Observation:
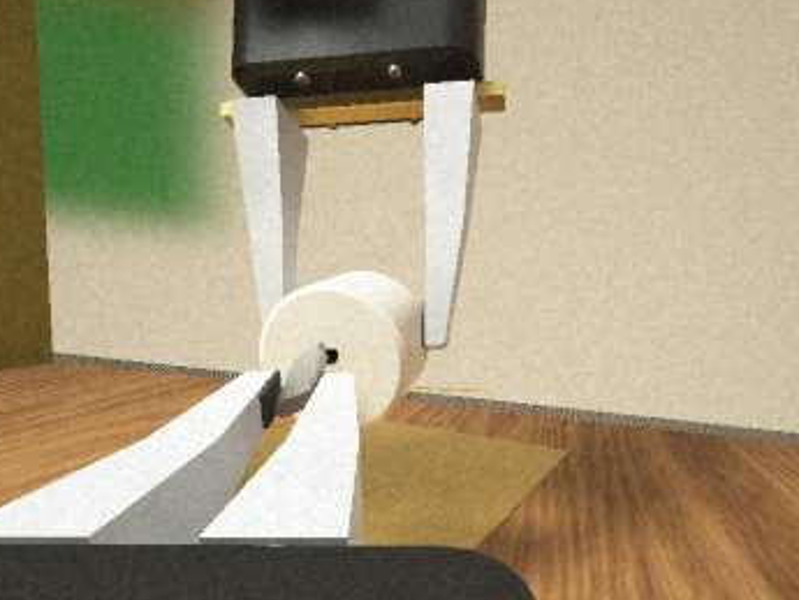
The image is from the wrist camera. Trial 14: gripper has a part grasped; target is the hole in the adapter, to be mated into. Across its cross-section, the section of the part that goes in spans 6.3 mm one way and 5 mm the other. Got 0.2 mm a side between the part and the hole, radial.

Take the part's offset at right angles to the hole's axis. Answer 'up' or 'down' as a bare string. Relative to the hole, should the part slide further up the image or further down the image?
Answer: down
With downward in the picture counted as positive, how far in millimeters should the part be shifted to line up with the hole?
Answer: +3.1 mm
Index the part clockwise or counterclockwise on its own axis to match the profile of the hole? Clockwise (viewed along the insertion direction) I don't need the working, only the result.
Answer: clockwise
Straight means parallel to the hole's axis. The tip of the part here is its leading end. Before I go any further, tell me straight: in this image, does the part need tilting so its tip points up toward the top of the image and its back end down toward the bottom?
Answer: No
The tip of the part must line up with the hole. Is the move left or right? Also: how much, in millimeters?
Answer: 3.0 mm right
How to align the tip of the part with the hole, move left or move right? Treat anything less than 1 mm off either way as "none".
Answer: right
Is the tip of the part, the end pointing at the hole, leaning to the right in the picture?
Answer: No
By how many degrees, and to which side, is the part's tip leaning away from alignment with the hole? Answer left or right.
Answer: 16 degrees, left
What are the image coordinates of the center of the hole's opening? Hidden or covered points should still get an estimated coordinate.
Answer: (328, 355)
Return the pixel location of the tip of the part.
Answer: (314, 348)
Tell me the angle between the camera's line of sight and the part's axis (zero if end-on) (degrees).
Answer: 15
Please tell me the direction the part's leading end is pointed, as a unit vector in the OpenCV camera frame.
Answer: [-0.09, -0.35, 0.93]
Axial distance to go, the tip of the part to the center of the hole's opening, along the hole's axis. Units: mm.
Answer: 4.4 mm
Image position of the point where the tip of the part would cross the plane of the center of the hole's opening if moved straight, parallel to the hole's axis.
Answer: (319, 345)
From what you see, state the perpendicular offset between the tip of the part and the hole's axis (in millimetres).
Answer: 4.3
